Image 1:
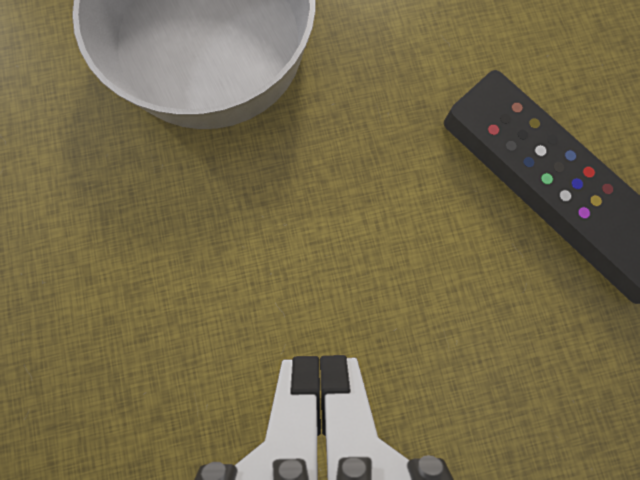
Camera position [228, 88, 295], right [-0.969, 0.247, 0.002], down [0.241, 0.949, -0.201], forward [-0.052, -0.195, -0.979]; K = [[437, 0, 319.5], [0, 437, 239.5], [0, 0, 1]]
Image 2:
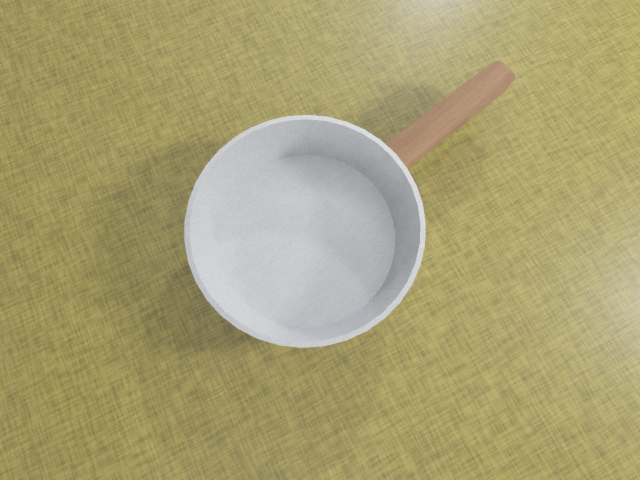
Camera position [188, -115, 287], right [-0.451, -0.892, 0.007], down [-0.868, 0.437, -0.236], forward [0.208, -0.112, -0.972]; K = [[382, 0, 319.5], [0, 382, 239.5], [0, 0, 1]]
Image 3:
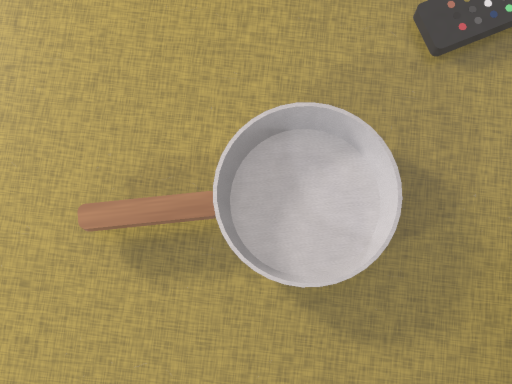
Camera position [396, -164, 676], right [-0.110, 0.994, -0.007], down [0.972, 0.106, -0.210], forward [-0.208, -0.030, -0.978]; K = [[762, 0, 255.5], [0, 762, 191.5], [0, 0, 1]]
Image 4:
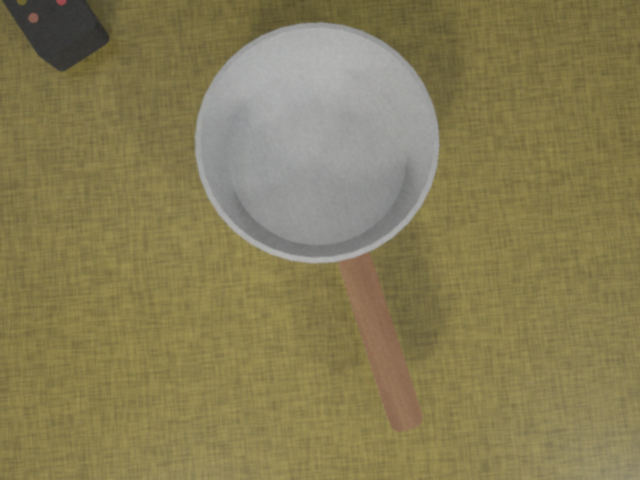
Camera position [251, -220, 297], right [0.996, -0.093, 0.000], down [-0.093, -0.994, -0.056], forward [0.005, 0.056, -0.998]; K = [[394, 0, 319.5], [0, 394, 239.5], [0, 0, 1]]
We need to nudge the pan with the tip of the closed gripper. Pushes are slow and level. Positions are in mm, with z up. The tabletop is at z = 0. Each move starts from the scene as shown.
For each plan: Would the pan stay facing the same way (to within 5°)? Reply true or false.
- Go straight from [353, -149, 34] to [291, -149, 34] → true
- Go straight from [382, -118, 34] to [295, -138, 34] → true
